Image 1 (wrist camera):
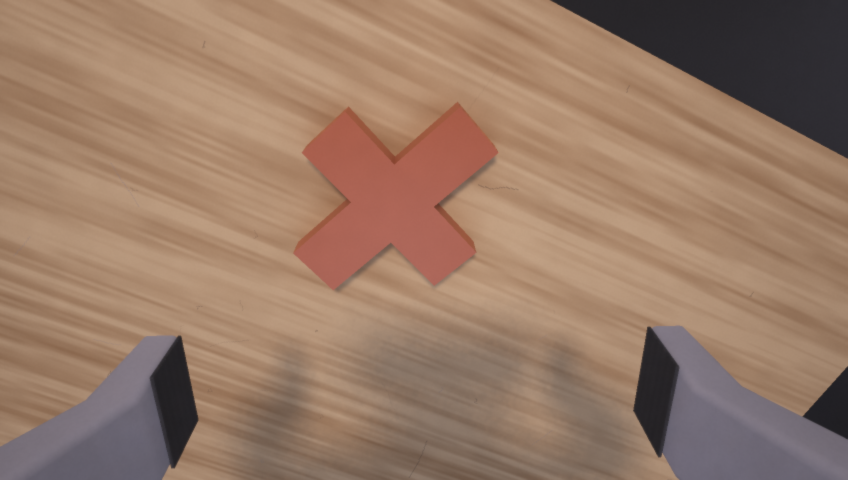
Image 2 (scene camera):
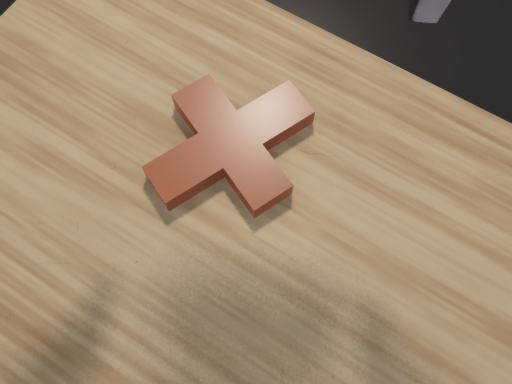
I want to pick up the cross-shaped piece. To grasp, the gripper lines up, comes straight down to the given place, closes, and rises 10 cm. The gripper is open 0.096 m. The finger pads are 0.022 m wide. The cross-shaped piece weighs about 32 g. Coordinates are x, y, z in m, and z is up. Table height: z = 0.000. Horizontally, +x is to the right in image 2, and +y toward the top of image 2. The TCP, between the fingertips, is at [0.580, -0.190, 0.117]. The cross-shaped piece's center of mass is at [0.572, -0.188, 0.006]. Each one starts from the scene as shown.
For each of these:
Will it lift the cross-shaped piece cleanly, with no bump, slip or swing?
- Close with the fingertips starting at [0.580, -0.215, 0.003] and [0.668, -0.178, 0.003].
No
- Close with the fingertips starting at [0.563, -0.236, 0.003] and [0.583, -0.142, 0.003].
Yes
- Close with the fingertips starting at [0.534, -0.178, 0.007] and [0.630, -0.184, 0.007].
Yes
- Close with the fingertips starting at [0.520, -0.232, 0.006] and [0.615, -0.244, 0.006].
No
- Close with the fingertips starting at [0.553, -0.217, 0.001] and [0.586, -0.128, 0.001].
No
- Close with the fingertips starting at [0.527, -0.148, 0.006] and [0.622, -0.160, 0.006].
No
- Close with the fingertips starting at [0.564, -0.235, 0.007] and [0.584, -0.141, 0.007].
Yes
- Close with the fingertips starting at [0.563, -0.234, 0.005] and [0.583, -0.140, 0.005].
Yes
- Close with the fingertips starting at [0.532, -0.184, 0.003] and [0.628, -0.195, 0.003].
Yes
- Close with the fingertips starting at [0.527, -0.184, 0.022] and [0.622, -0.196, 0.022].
No
